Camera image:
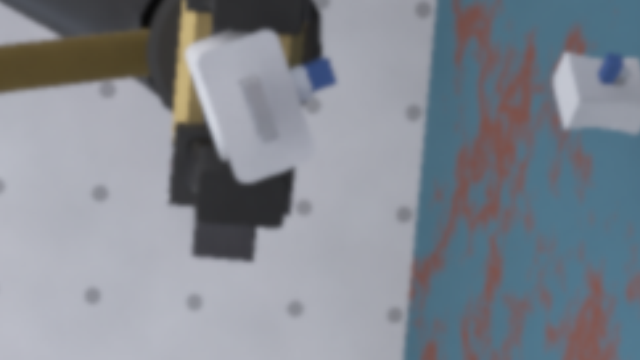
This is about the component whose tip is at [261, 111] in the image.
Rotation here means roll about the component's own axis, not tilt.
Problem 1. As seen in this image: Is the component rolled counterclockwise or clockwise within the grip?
counterclockwise
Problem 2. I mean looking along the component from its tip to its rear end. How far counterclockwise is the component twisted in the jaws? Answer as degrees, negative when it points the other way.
24.3
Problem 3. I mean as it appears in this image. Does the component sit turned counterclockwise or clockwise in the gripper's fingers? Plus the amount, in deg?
counterclockwise, 24.3°
